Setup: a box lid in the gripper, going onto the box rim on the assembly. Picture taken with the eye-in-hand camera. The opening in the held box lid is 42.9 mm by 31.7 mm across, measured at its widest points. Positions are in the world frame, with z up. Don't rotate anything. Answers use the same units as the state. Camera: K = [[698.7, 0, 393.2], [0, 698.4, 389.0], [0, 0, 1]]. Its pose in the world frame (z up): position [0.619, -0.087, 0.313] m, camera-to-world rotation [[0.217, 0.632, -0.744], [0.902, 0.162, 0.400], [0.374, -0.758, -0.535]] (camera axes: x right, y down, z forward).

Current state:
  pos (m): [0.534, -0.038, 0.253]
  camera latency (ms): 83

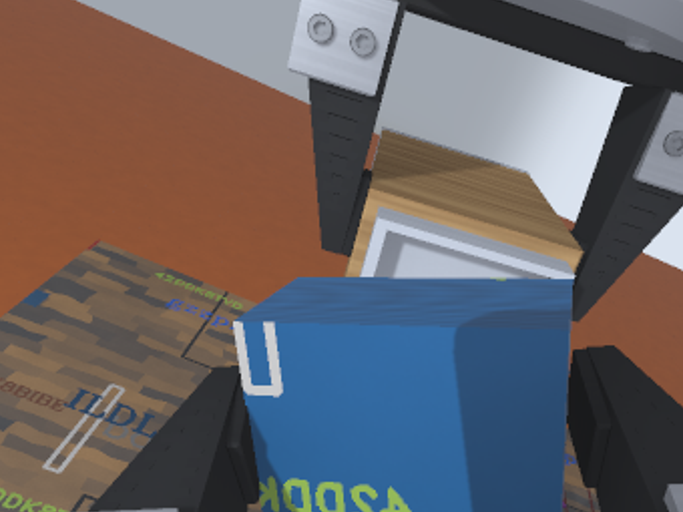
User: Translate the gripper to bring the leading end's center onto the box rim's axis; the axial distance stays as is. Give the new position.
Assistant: [0.535, -0.034, 0.256]
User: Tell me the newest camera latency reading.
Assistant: 83 ms
